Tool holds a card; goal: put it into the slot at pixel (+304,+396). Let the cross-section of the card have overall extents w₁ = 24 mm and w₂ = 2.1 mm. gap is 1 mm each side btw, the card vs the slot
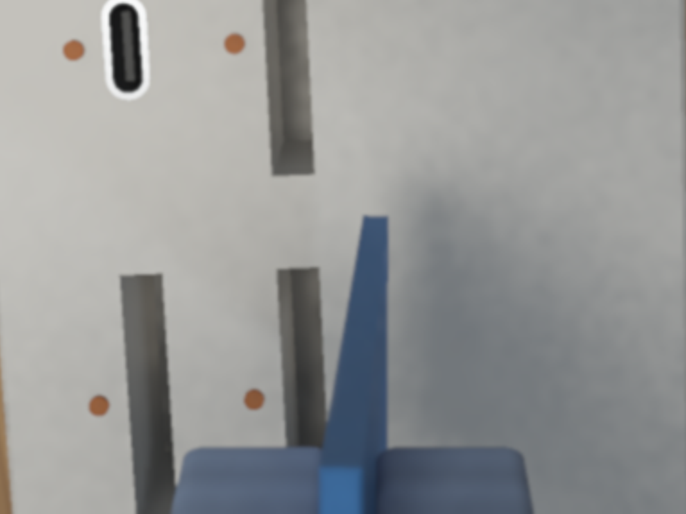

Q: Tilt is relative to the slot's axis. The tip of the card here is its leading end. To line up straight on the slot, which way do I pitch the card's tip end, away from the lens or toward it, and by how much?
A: Away from the lens, 3°
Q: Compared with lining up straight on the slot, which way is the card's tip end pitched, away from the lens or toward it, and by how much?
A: Toward the lens, 3°
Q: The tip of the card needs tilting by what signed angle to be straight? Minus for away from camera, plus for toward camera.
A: -3°
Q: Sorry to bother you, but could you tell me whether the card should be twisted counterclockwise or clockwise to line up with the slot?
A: Counterclockwise
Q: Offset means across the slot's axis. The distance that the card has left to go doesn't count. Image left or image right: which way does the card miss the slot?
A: Image right
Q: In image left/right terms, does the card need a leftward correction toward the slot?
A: Yes
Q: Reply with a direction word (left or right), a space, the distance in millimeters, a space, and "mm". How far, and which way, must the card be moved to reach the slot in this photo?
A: left 6 mm
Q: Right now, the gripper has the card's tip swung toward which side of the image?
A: Right
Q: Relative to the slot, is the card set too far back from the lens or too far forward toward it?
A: Too far forward toward the lens, 11 mm.
